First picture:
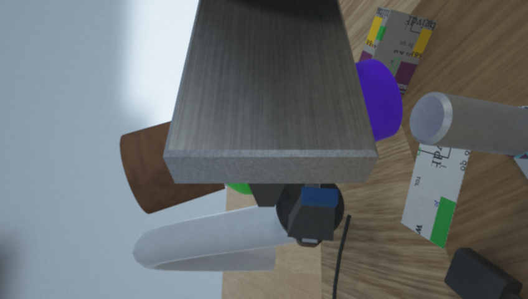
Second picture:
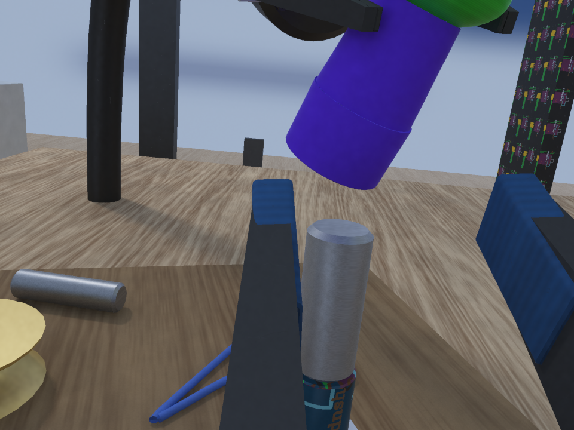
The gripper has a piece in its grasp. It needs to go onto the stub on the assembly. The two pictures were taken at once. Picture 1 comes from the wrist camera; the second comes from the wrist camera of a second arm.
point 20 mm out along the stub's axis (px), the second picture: (348, 169)

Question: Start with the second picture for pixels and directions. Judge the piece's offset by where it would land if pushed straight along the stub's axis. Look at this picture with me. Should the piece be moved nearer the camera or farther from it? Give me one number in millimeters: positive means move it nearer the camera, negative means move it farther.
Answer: -2.0 mm

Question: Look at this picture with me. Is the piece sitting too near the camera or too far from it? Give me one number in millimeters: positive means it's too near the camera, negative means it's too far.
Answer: +2.0 mm
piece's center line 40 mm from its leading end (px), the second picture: (397, 43)
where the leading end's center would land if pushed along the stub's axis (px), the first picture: (421, 106)
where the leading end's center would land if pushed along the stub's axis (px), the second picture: (324, 227)
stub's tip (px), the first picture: (425, 118)
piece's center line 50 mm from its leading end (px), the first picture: (263, 134)
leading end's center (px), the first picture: (377, 99)
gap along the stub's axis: 23.1 mm

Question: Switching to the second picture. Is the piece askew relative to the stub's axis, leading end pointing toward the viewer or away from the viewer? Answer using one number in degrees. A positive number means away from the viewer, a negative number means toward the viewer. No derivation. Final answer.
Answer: 11
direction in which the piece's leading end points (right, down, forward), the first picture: [0.94, -0.30, 0.15]
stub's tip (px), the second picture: (340, 227)
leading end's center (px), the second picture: (331, 159)
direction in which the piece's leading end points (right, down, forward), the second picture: [-0.42, 0.78, 0.47]

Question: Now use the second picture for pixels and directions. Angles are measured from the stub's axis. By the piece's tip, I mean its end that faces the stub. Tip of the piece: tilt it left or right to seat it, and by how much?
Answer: Right by 22°

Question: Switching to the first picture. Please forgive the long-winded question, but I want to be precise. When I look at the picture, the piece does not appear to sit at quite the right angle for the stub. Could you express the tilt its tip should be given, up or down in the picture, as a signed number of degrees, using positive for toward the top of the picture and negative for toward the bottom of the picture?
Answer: -24°

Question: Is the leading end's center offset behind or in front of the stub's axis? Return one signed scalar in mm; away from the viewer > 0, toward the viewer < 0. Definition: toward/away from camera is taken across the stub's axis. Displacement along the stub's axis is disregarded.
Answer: 3.9

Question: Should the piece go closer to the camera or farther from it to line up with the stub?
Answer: Closer
